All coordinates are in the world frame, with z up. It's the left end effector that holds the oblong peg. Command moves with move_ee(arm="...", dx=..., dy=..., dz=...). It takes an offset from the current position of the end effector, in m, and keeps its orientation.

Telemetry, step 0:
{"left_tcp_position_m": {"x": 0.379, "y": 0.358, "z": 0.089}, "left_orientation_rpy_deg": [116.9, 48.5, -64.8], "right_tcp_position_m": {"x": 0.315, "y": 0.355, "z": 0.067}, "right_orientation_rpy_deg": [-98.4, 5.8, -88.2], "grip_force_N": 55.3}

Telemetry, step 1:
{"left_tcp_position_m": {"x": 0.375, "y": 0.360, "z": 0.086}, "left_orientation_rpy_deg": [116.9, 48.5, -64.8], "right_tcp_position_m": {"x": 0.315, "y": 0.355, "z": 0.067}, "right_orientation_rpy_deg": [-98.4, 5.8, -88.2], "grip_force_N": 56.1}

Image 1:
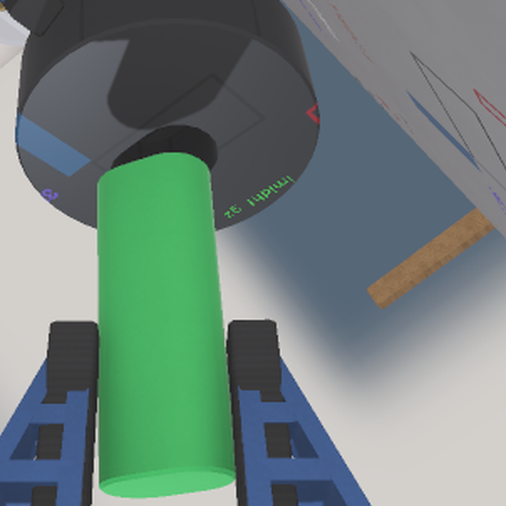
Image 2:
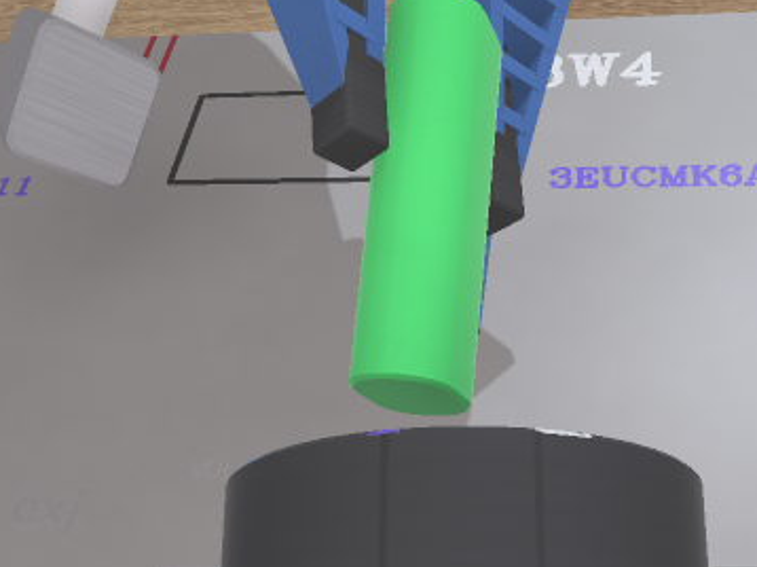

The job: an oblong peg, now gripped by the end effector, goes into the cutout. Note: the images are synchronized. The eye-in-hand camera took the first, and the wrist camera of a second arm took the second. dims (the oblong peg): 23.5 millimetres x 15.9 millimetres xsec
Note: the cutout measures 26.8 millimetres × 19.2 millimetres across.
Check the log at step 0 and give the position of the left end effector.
{"x": 0.379, "y": 0.358, "z": 0.089}
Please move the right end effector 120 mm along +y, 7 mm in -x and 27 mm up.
move_ee(arm="right", dx=-0.007, dy=0.120, dz=0.027)
